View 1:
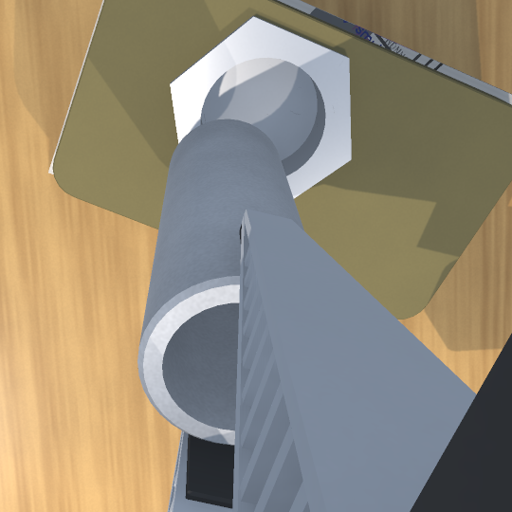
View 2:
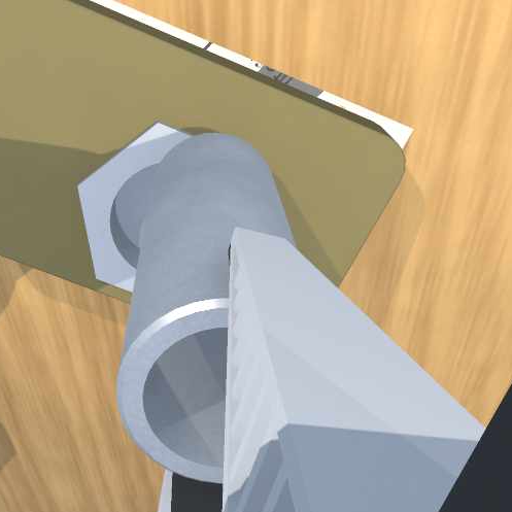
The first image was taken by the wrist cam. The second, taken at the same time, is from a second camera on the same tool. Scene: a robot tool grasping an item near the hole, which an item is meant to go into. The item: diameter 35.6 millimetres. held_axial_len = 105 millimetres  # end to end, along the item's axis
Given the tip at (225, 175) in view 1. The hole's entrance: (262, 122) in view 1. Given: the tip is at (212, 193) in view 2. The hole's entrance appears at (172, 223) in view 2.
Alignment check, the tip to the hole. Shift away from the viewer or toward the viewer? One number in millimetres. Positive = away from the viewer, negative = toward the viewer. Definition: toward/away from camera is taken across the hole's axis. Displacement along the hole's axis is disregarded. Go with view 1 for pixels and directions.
-11.0

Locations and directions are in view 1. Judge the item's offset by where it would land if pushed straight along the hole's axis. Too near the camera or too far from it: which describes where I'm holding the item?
Too far from it.

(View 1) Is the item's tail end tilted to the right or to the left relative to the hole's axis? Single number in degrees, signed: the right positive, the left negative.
0

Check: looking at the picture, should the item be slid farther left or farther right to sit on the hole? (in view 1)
Farther right

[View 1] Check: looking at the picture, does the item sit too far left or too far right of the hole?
Too far left
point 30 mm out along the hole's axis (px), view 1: (270, 148)
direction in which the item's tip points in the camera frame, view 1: [0.06, -0.47, 0.88]
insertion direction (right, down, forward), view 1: [0.06, -0.46, 0.88]
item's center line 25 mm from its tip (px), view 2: (214, 224)
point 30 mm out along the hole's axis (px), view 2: (169, 261)
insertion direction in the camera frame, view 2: [0.06, -0.46, 0.88]
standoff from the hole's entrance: 12.0 mm
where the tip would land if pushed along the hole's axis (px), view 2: (211, 181)
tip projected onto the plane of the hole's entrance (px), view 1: (224, 164)
